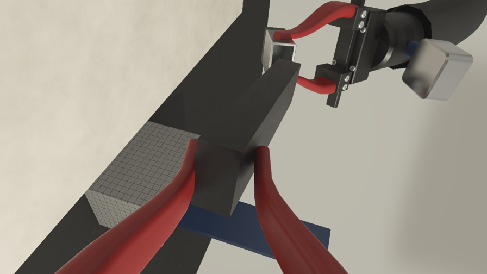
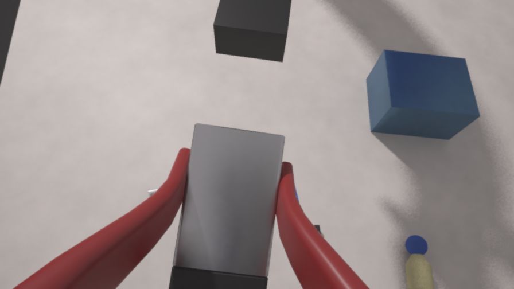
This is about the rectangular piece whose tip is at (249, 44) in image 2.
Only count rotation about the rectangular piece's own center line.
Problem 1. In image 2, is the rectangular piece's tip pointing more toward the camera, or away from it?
Toward

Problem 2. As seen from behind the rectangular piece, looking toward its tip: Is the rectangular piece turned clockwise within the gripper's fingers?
Yes

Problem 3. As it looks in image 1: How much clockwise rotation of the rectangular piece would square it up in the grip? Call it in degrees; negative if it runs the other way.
-3.3
